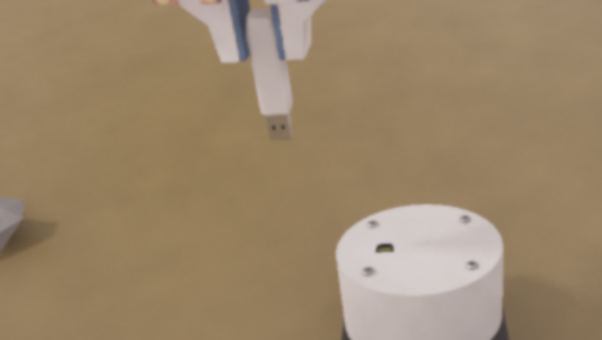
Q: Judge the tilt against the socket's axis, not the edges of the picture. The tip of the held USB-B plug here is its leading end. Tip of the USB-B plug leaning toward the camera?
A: No
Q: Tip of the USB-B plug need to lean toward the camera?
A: Yes
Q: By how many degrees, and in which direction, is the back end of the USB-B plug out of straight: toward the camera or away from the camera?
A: 7.9°, toward the camera
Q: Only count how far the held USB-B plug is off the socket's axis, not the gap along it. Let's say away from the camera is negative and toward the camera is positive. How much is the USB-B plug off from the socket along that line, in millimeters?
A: +3.3 mm
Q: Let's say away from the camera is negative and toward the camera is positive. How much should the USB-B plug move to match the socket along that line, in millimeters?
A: -3.3 mm
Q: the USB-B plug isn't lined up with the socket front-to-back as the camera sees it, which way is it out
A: forward, toward the camera
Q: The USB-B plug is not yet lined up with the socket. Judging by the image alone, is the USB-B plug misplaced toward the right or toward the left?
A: Toward the left
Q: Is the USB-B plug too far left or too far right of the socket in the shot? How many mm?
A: Left, 36.1 mm
